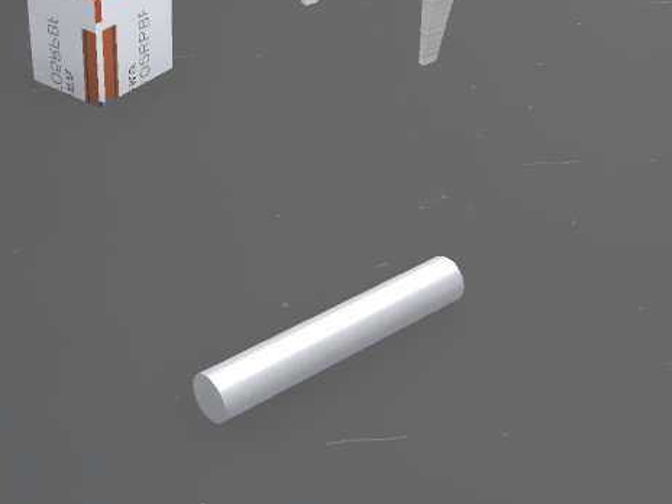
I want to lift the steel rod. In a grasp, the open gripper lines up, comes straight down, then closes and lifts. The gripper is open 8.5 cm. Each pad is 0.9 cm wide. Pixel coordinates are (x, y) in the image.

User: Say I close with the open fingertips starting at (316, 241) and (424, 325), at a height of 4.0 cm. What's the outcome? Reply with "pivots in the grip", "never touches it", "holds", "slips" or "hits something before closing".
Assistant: never touches it
